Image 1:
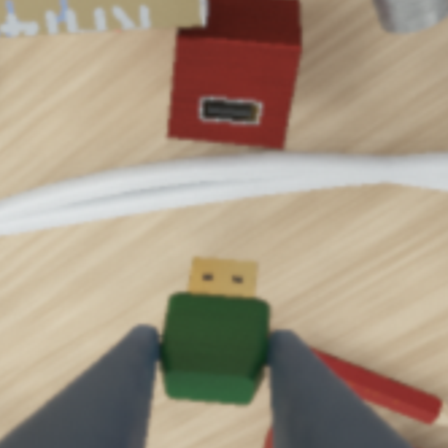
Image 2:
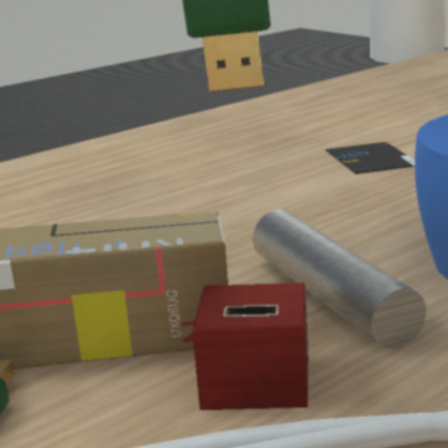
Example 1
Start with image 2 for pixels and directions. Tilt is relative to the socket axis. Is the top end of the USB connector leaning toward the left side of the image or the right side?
Left side
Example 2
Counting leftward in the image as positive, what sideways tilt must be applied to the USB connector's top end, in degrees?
-4°
